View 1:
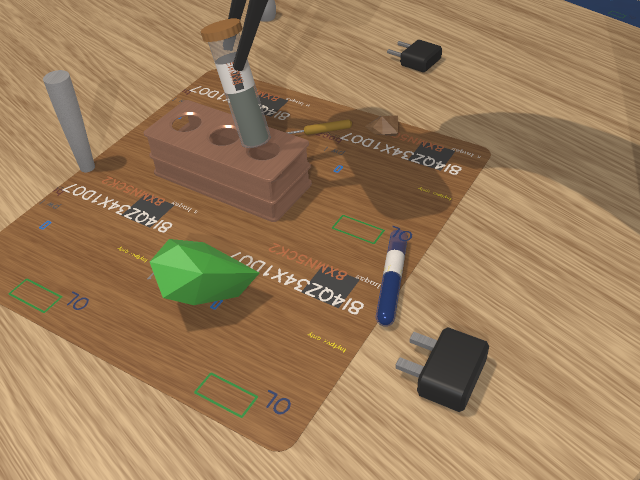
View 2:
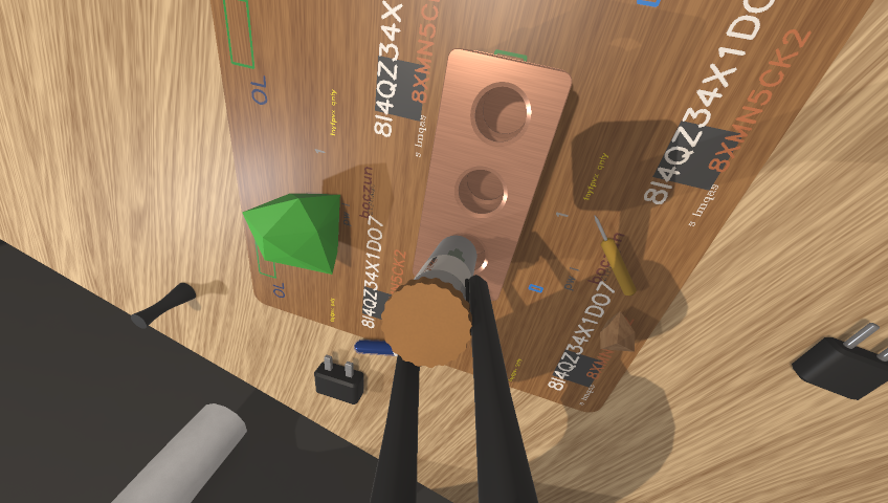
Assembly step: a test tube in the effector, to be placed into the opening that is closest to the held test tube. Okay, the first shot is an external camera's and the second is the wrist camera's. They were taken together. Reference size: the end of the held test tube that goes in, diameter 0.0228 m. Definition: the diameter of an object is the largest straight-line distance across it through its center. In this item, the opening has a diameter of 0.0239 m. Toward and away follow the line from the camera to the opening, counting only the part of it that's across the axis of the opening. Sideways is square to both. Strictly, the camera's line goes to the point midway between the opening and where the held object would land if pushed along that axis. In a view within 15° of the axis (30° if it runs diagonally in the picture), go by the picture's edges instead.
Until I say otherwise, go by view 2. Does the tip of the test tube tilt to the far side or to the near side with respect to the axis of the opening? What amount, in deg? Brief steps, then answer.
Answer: If it were straight, the test tube would be seen about 31° from end-on
It's seen about 16° from end-on
Its rear end leans 31 - 16 = 15° to the near side, so its tip points to the far side
Final answer: 15° to the far side
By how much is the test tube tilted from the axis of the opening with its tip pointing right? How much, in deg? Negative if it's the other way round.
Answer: -1
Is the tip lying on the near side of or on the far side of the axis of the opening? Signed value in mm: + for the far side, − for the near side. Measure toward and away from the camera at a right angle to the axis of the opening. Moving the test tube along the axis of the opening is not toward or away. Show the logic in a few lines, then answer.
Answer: View 2: tip at (456, 255), opening at (464, 254)
View 1: tip at (256, 141), opening at (264, 149)
Let g be the gap along the axis, d the offset away from view 2's camera, and s the offset to the right in view 2
s ≈ -4.1 mm
In view 2 it looks 2.0 mm out along the axis: 0.51 g + 0.86 d + 0.02 s = 2.0
In view 1 it looks 6.3 mm out along the axis: 0.8 g - 0.45 d + 0.39 s = 6.3
Solving: g = 8.4 mm, d = -2.6 mm
Final answer: -2.6
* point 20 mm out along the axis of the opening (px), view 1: (261, 127)
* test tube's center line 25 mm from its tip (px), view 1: (247, 111)
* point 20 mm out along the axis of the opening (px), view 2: (456, 272)
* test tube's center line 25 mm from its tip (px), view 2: (450, 268)
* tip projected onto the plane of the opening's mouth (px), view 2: (459, 248)
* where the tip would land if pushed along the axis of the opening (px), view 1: (257, 150)
